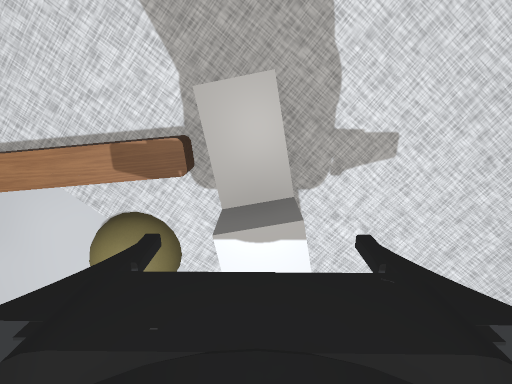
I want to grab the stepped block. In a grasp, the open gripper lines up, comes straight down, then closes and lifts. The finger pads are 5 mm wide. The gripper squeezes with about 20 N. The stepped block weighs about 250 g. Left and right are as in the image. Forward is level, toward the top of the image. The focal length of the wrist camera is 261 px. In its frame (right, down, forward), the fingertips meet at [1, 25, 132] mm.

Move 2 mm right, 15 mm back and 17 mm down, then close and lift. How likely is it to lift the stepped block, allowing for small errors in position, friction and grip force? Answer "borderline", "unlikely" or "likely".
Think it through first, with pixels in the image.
Open fingertips: [177, 250] and [344, 251]
Their height above the table: 63 mm
Way in: clear.
Between the pads: nothing. They close 3 mm short of it.
Answer: unlikely
